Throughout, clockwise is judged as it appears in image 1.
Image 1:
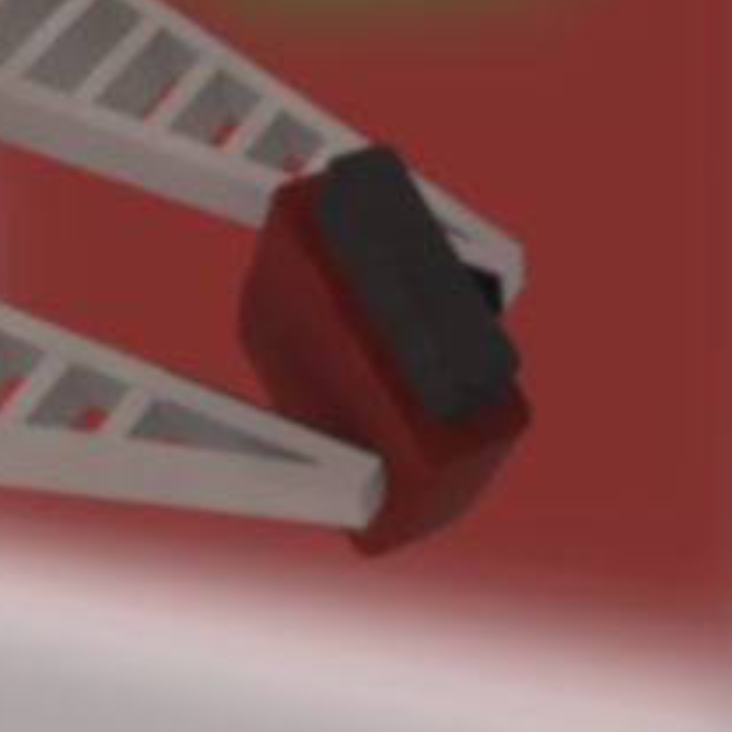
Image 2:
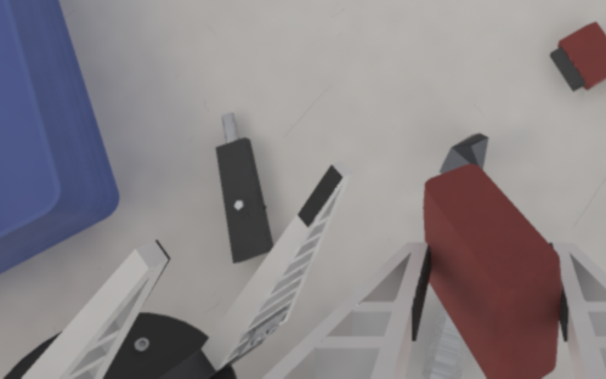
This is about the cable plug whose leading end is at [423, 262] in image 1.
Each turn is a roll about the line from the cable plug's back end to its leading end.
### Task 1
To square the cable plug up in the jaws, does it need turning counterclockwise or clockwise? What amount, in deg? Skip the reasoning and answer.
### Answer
counterclockwise, 31°
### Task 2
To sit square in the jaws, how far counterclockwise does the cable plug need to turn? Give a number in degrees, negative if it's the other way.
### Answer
+31
